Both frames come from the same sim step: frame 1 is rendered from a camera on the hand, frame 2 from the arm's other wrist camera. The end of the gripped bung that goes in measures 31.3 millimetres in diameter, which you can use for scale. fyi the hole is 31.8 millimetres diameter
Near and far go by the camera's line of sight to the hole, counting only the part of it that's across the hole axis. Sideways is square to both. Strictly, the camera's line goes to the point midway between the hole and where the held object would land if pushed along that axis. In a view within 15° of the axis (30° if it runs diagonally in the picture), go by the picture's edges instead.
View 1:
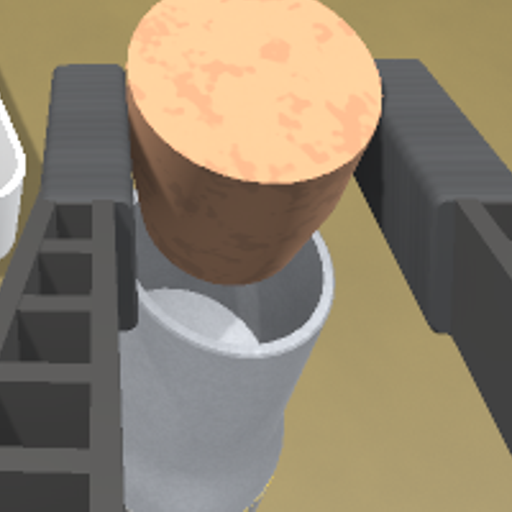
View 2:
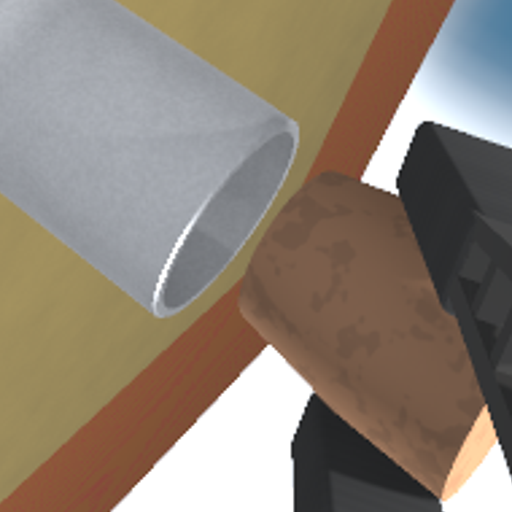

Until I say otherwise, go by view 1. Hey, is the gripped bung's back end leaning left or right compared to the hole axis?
Left
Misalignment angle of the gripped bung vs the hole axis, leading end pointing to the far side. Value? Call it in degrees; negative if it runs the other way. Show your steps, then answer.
If it were straight, the gripped bung would be seen about 40° from end-on
It's seen about 31° from end-on
Its back end leans 40 - 31 = 9° to the near side, so its leading end points to the far side
So: 9
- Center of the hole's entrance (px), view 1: [223, 251]
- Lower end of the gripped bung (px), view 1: [220, 208]
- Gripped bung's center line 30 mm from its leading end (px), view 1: [246, 95]
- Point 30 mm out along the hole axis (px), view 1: [265, 126]
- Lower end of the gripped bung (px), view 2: [292, 245]
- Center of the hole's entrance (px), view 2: [230, 221]
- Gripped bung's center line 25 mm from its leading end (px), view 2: [442, 344]
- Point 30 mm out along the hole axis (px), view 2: [402, 346]
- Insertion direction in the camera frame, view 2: [-0.77, -0.52, 0.37]
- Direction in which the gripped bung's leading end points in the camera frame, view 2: [-0.74, -0.44, 0.51]
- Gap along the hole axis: 9.6 mm
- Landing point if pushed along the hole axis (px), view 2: [240, 207]
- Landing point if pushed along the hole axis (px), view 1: [208, 245]
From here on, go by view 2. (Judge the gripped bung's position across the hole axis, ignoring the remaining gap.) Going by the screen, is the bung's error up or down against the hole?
The error is up on the screen.
